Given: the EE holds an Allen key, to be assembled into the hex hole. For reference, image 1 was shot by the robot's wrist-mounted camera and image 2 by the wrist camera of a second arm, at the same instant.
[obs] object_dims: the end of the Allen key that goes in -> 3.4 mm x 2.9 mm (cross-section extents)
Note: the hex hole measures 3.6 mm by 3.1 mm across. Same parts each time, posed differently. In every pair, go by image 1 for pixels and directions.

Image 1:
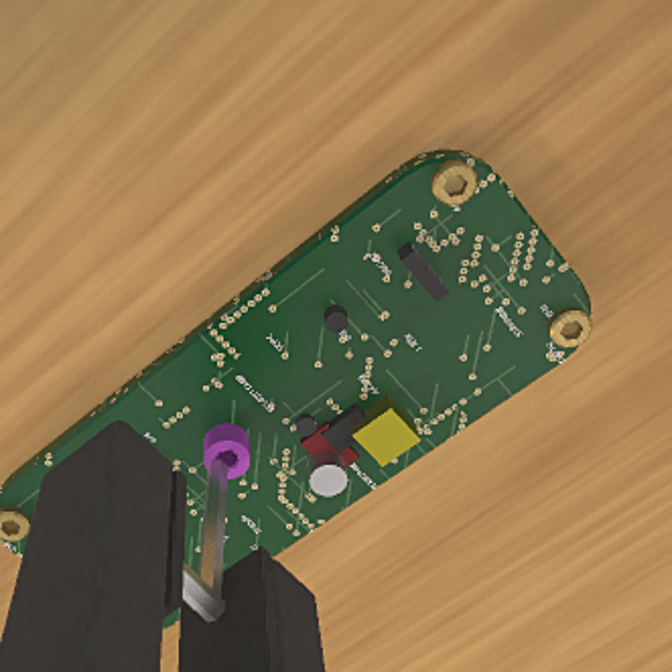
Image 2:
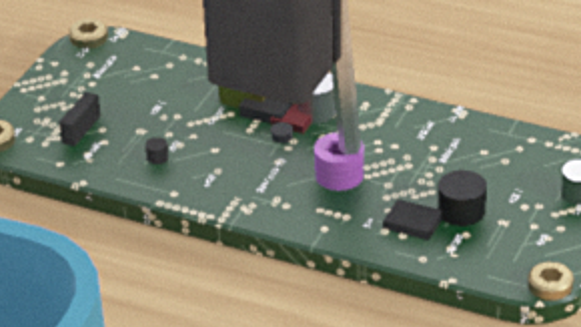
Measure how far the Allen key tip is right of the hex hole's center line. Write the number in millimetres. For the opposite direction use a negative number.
-1.5
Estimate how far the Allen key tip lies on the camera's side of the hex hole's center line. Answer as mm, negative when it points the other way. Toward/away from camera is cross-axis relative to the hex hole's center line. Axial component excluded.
-1.2
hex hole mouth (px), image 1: (226, 460)
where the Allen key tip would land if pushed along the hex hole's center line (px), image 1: (217, 466)
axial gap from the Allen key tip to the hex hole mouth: 0.3 mm

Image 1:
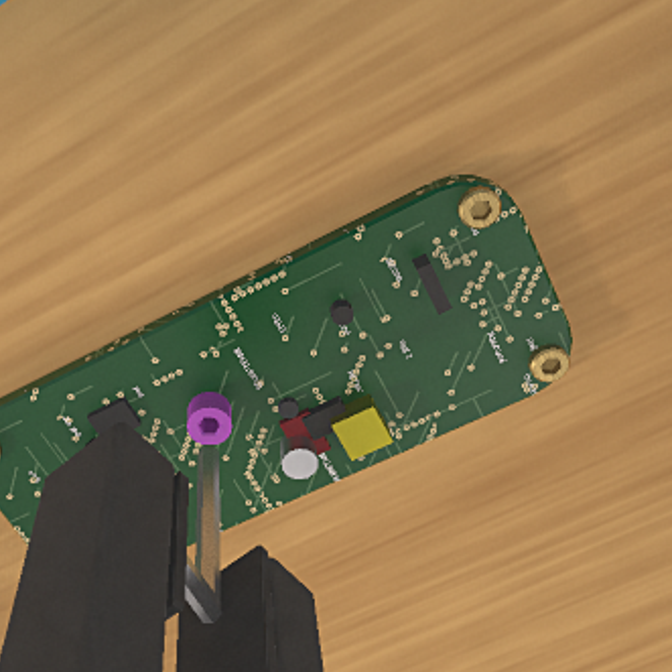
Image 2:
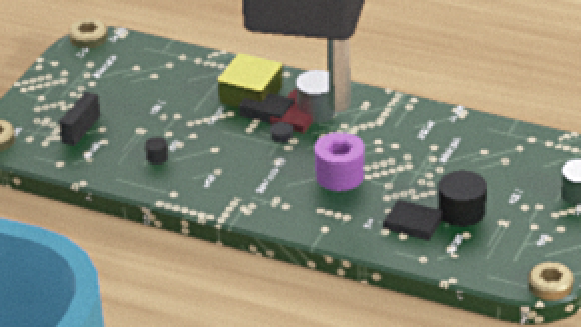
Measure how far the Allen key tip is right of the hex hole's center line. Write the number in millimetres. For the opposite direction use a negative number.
-0.1
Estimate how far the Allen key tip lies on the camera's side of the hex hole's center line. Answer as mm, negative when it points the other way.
0.0
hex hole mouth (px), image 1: (209, 426)
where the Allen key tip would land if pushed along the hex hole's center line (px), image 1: (209, 426)
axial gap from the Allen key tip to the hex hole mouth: 7.3 mm

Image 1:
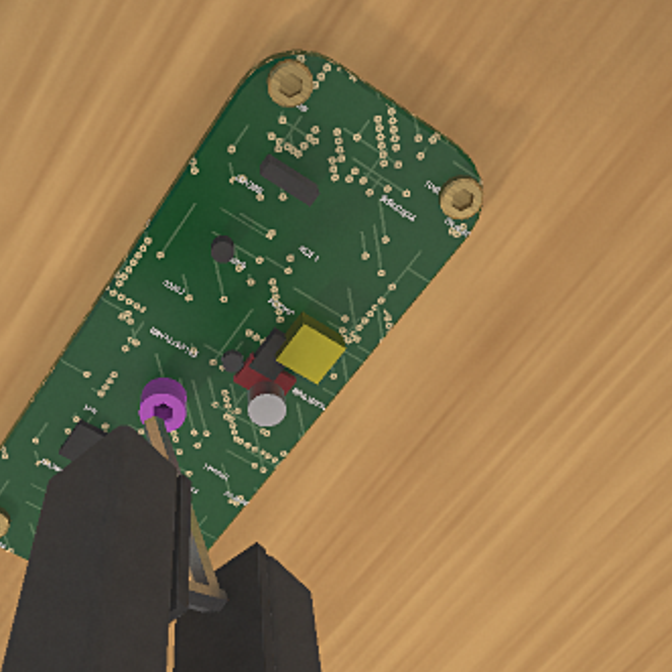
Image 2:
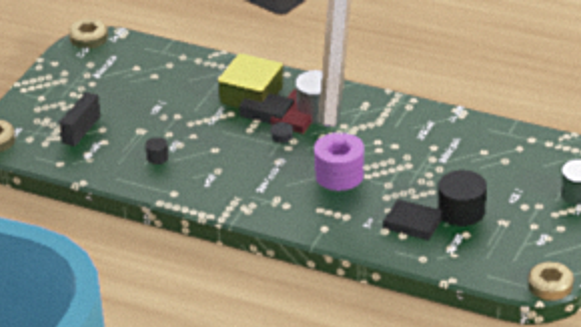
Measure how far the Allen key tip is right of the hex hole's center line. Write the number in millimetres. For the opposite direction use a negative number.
-1.3
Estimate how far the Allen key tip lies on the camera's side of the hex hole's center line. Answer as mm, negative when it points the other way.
1.6
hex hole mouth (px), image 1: (162, 413)
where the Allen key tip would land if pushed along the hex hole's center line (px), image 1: (155, 404)
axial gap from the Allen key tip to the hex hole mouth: 5.5 mm

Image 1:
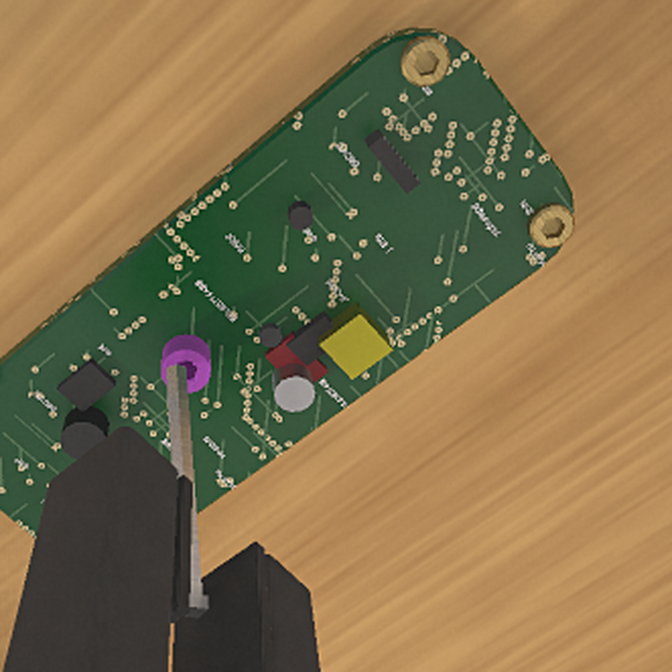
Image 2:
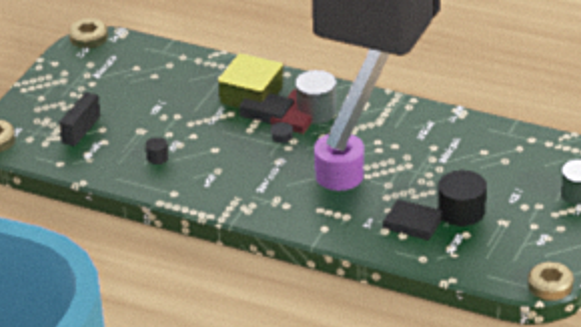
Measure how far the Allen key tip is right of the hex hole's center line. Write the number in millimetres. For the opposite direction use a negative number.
-1.5
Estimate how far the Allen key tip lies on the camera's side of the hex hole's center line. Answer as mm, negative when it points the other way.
1.3
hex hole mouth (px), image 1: (185, 371)
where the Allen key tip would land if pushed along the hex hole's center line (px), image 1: (176, 363)
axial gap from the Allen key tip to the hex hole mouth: 1.6 mm
